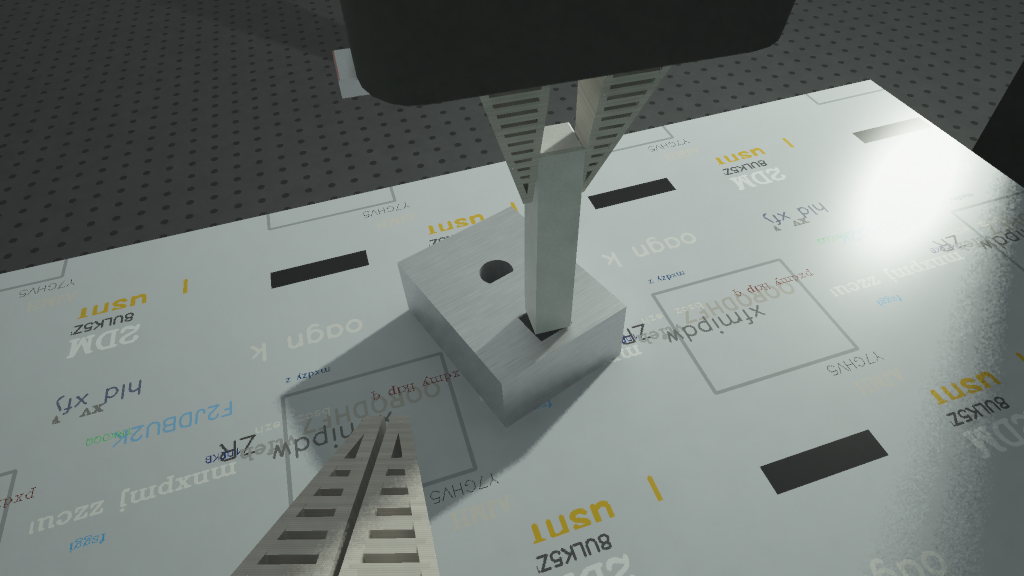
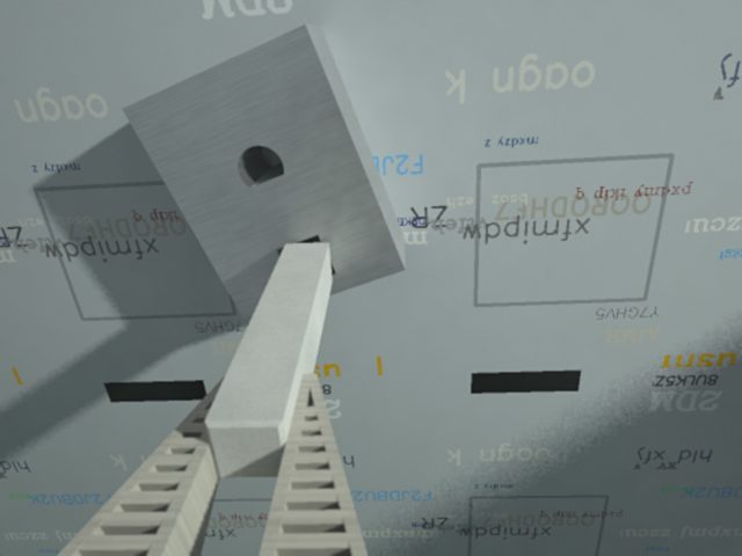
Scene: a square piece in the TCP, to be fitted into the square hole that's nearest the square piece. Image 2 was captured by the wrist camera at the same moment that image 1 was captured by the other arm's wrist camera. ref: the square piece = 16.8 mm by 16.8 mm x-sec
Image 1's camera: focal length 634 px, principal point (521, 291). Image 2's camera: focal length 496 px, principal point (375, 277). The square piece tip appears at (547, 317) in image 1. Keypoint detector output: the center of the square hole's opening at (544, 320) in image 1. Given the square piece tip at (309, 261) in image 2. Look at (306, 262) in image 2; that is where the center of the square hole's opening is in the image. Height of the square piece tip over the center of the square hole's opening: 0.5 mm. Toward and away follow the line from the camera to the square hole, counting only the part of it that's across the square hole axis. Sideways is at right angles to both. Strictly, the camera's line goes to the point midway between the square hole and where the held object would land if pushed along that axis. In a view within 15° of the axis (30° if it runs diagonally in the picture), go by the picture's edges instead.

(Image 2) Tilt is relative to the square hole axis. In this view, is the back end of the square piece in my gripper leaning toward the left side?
No
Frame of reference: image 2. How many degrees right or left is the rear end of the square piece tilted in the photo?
2° right.
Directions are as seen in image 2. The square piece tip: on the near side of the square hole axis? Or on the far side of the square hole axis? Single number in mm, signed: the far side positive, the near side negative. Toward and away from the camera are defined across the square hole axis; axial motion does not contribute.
-1.0
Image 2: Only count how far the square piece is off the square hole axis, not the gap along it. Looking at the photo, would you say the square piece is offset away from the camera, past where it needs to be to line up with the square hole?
No
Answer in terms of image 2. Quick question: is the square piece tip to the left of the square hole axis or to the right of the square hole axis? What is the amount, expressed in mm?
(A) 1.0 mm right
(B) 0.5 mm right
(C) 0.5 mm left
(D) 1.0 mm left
A
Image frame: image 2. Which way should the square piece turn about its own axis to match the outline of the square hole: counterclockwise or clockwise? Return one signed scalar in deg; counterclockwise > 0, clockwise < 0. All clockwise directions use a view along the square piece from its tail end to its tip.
20
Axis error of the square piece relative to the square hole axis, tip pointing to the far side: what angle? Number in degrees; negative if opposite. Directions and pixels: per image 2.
-1
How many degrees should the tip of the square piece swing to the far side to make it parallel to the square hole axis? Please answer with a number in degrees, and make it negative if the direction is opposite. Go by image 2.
1
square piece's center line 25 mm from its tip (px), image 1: (548, 281)
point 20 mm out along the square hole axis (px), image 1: (544, 290)
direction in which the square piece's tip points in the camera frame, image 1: [0.00, 0.67, 0.75]
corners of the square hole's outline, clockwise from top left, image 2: (277, 250), (317, 235), (335, 273), (296, 287)
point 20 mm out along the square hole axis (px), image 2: (297, 284)
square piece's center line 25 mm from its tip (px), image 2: (300, 291)
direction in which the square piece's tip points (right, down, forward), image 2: [0.02, -0.45, 0.89]
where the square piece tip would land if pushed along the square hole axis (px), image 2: (310, 261)
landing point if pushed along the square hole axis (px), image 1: (547, 318)
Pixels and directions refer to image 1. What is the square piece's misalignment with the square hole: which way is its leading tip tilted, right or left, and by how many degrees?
Left, 2 degrees
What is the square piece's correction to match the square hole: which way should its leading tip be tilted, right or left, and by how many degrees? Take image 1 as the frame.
Right, 2 degrees
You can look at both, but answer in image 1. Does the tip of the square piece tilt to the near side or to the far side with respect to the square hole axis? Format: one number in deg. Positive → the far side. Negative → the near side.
1
